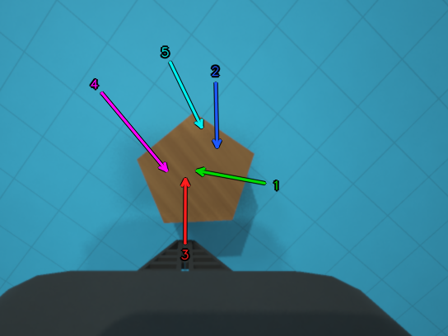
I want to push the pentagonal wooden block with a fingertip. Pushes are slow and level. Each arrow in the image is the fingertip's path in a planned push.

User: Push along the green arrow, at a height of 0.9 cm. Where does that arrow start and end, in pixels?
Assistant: From [264, 183] to [197, 170]

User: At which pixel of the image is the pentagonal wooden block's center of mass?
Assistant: [195, 170]

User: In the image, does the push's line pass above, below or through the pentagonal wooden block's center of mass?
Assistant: Through it

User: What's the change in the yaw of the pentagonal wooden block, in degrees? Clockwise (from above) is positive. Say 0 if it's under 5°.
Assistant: 0
